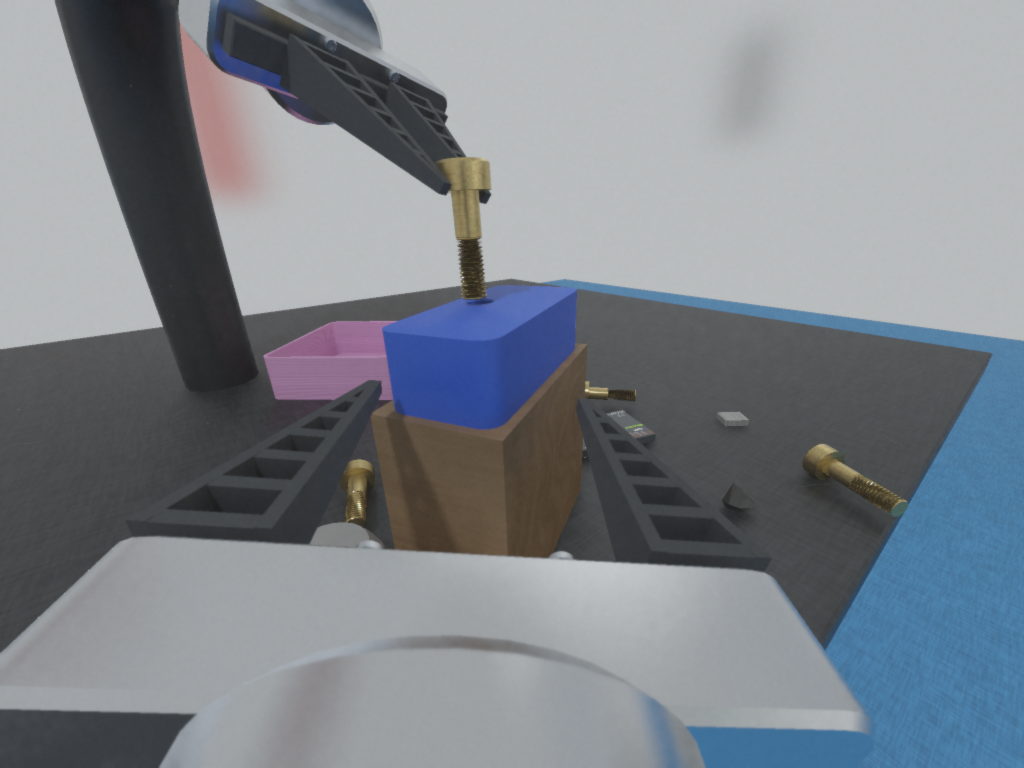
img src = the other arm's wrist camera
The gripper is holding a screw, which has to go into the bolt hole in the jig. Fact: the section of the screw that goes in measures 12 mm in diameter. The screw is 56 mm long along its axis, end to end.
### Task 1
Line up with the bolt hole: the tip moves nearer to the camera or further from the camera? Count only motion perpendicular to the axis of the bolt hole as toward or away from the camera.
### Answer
Further
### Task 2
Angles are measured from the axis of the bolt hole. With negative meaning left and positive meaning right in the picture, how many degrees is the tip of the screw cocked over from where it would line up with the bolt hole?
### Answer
2°
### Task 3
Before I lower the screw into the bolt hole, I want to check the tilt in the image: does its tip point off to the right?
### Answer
Yes
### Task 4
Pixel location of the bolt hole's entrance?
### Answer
(479, 301)
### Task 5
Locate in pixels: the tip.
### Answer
(474, 297)
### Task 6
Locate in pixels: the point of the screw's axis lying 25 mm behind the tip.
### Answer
(469, 240)
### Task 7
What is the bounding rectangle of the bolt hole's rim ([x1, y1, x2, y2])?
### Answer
[466, 298, 492, 304]
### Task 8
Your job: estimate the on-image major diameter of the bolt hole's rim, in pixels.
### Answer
26 px
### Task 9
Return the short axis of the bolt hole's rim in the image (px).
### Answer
5 px
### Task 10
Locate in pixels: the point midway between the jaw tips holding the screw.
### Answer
(467, 194)
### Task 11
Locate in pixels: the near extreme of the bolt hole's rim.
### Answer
(479, 304)
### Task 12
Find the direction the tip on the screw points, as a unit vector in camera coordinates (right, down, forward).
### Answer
[0.06, 0.92, 0.39]
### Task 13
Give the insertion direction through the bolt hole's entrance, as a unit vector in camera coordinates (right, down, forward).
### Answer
[0.03, 0.92, 0.39]
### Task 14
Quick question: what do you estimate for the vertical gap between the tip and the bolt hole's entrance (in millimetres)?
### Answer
3.2 mm
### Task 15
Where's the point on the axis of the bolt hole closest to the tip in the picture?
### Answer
(478, 294)
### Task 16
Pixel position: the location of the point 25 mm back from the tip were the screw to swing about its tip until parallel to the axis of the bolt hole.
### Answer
(470, 240)
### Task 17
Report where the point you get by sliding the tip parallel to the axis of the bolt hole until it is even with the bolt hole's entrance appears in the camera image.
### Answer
(474, 304)
